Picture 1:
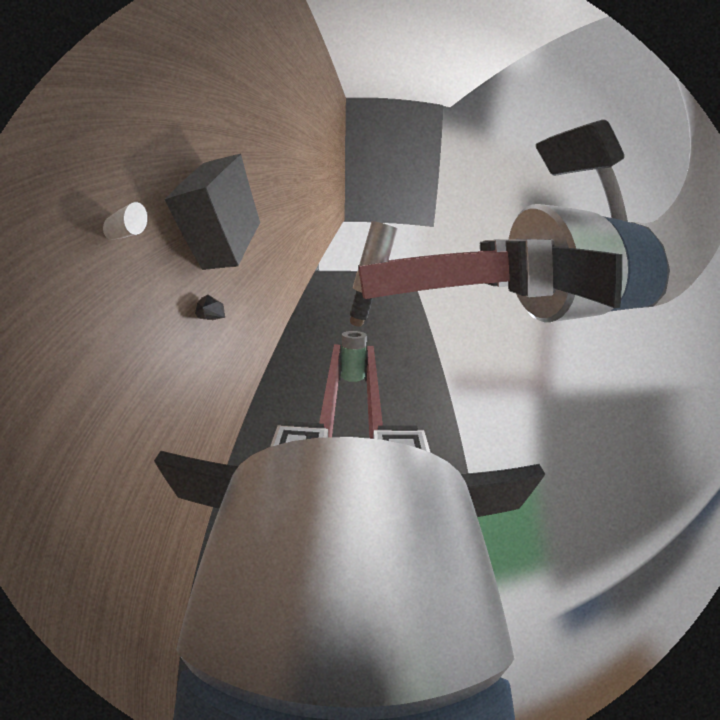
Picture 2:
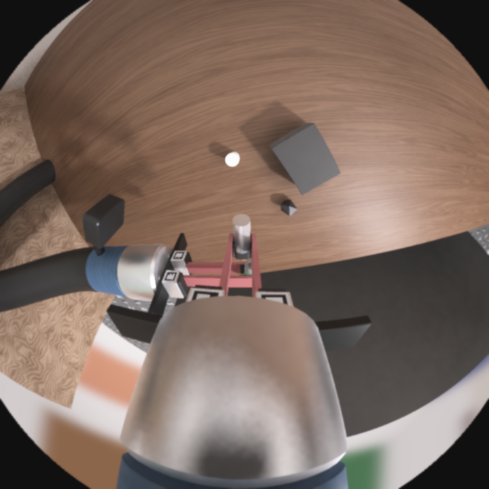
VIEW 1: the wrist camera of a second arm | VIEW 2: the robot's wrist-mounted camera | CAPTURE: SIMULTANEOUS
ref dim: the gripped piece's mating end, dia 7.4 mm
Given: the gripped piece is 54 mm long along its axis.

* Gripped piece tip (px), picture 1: (355, 324)
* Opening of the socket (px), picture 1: (354, 334)
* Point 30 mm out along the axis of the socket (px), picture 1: (356, 282)
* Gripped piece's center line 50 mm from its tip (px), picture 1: (382, 232)
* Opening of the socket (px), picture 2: (251, 264)
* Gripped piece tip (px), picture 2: (242, 258)
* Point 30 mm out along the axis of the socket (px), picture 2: (254, 242)
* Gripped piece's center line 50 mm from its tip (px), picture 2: (241, 223)
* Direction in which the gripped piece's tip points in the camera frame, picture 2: [0.02, 0.60, 0.80]
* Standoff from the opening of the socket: 9 mm
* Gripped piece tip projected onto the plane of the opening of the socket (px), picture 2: (242, 264)
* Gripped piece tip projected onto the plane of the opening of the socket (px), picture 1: (355, 339)
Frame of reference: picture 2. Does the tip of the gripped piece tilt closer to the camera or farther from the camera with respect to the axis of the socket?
Farther
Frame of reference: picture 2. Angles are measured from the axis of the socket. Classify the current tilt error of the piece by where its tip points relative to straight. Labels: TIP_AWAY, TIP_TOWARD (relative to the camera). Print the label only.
TIP_AWAY
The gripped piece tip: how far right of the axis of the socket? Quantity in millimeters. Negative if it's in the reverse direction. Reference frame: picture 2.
-9
